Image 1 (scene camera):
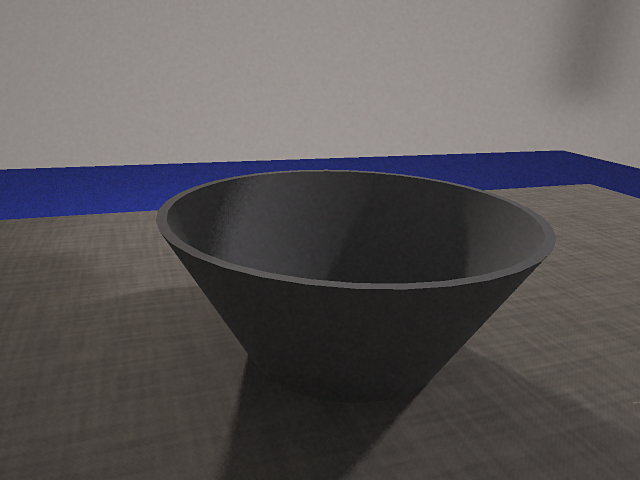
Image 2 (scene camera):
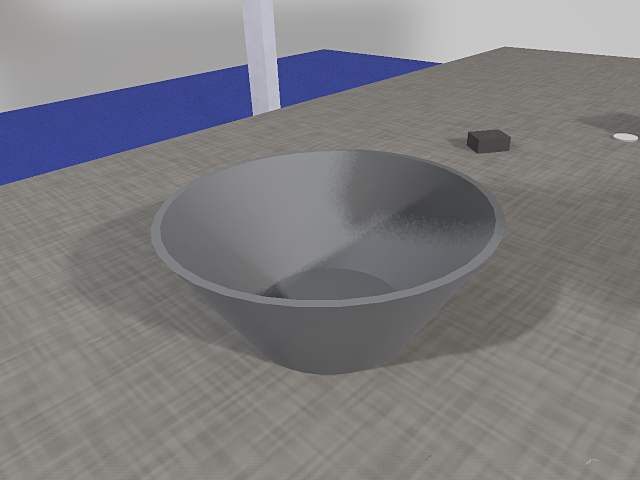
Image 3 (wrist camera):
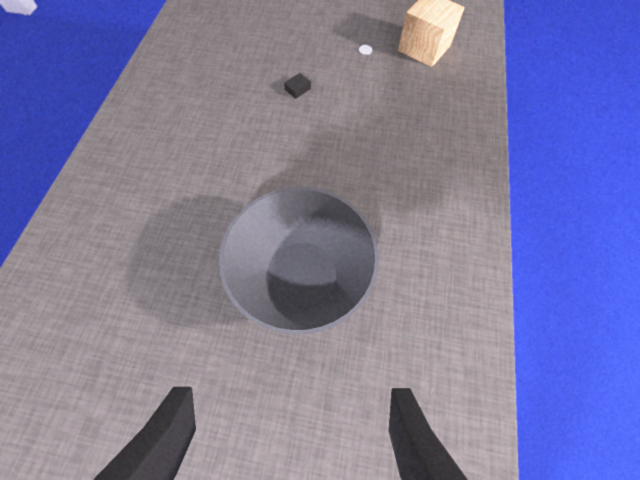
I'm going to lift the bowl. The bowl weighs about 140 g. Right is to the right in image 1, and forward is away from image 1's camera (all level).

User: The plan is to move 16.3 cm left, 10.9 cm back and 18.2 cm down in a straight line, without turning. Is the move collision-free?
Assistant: No.
